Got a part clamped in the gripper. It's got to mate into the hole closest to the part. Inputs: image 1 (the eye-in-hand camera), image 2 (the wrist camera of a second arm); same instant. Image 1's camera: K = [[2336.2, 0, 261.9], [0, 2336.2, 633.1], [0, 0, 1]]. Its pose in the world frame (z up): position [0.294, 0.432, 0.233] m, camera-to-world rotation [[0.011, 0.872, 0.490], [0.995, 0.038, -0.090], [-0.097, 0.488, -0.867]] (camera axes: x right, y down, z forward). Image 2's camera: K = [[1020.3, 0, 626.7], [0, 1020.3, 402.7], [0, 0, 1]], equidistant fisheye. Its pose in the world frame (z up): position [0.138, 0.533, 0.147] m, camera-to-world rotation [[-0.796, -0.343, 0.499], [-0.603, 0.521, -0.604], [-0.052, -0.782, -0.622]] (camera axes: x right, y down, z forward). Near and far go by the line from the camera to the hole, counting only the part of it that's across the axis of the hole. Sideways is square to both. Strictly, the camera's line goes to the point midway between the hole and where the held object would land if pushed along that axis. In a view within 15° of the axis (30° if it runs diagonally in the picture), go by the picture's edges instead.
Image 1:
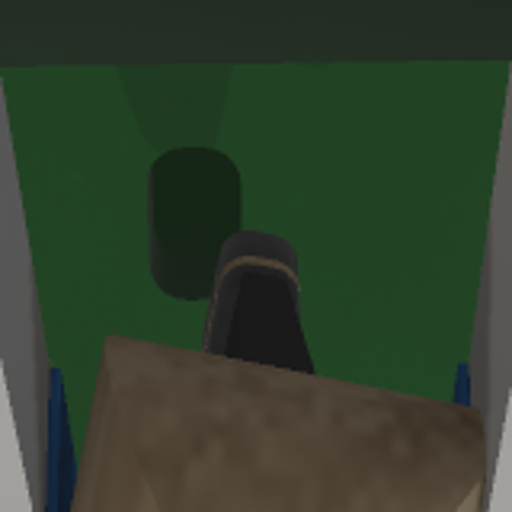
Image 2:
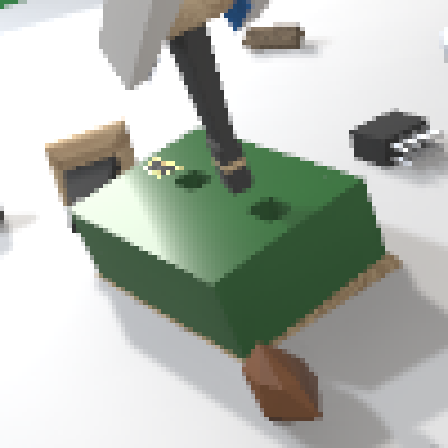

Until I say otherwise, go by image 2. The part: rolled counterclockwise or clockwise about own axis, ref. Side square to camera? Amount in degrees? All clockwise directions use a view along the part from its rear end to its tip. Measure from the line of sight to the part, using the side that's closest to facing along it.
Unclear from this view: somewhere between 3 degrees clockwise and 41 degrees counterclockwise. A closer look or another angle would help.
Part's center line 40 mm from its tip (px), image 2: [191, 51]
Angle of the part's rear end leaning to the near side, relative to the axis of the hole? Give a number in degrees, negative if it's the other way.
0
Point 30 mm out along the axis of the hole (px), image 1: [187, 350]
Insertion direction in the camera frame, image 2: [0.11, 0.72, 0.68]
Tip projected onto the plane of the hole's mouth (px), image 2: [250, 216]
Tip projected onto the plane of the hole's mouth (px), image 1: [249, 255]
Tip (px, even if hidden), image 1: [249, 297]
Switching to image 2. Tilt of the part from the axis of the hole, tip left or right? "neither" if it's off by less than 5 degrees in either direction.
neither
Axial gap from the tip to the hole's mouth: 10.7 mm
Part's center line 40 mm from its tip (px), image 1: [249, 496]
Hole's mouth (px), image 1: [195, 225]
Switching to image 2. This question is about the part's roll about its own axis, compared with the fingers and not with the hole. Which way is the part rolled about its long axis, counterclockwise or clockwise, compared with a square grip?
Clockwise
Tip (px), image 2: [238, 183]
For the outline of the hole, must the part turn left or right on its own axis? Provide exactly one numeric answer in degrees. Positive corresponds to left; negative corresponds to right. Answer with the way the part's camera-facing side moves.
-13
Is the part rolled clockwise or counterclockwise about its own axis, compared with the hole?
Clockwise
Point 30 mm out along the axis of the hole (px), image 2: [236, 114]
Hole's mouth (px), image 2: [269, 209]
